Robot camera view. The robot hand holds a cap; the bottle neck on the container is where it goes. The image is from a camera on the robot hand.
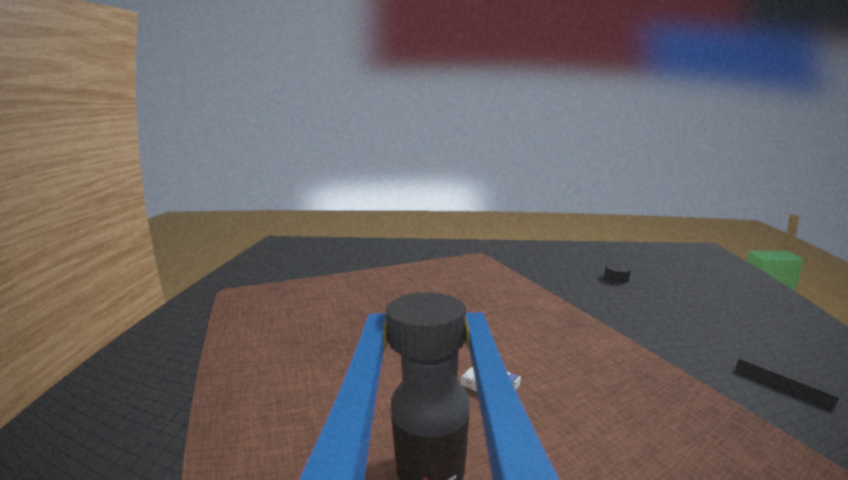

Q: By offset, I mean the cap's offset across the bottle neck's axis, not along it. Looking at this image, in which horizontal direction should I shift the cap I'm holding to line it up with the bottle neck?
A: To the right.
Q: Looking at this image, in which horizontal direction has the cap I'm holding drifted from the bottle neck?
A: To the left.
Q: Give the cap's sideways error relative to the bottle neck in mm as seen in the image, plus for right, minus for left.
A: -1.1 mm
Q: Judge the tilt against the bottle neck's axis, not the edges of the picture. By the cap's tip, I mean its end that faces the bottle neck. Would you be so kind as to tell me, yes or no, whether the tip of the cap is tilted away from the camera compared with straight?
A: No
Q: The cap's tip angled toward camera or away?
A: toward
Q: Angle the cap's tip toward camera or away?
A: away
